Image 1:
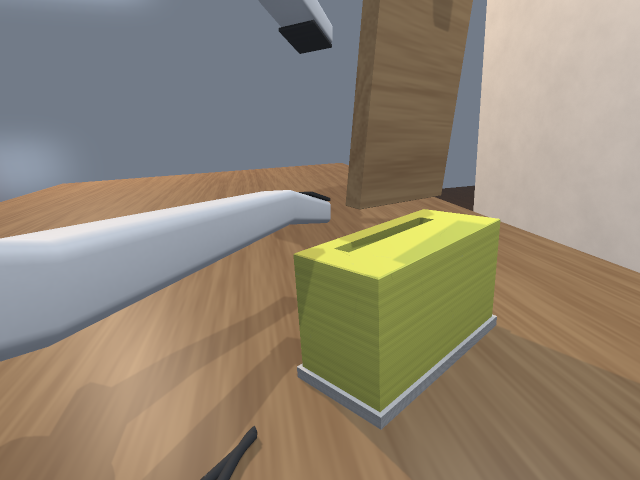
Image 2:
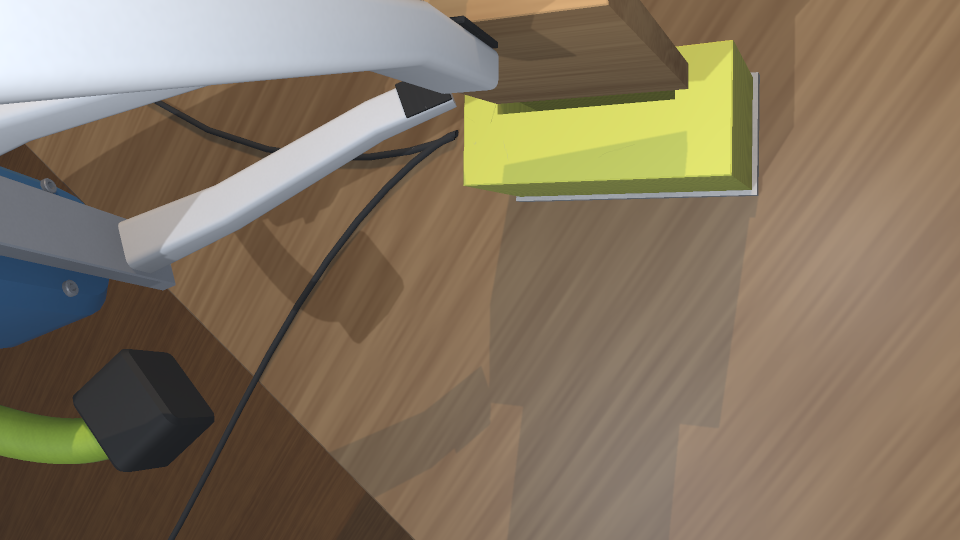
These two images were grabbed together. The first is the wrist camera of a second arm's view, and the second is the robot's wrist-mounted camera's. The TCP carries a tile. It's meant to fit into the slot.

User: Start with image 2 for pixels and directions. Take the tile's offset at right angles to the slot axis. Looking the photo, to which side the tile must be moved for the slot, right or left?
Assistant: Left

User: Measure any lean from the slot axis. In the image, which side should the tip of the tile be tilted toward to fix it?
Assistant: Right

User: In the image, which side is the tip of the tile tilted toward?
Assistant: Left

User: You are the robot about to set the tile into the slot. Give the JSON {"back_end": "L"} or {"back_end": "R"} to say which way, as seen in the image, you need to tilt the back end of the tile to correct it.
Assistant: {"back_end": "L"}

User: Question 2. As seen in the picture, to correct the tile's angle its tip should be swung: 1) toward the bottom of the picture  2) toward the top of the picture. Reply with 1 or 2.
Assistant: 1
